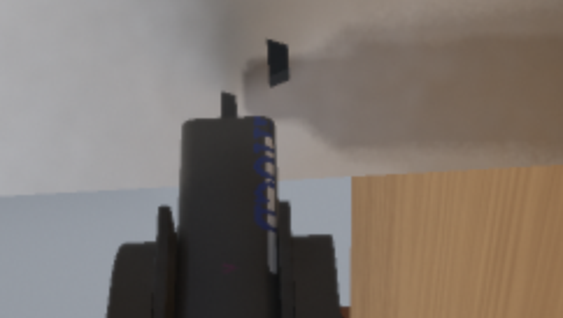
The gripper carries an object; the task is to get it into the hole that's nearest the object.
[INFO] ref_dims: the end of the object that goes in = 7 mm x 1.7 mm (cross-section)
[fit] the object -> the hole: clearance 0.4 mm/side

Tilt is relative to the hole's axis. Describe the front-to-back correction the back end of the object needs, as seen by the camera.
Leaning toward the camera

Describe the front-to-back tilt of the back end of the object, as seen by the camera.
Leaning away from the camera

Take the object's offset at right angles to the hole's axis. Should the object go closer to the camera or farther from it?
Closer

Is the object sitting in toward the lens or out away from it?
out

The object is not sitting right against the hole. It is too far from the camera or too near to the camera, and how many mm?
Too far from the camera, by 4.6 mm.

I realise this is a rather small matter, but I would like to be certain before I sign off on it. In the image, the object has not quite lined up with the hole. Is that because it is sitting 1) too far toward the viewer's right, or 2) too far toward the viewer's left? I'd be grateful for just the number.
2

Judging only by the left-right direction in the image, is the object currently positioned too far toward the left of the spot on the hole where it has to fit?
Yes

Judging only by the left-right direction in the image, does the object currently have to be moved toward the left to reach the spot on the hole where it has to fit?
No
